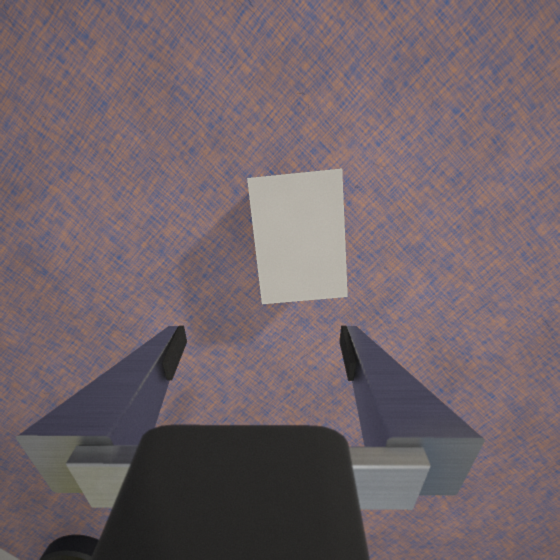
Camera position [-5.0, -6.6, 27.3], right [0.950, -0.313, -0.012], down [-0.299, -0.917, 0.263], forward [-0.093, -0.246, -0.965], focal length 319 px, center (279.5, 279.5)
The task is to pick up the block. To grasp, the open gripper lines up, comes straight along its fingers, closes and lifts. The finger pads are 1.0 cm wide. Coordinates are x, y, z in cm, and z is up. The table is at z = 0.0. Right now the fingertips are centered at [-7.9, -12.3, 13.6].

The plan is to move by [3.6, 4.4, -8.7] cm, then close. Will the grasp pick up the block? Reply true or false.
true

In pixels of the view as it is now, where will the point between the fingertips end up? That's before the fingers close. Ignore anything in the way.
[298, 207]
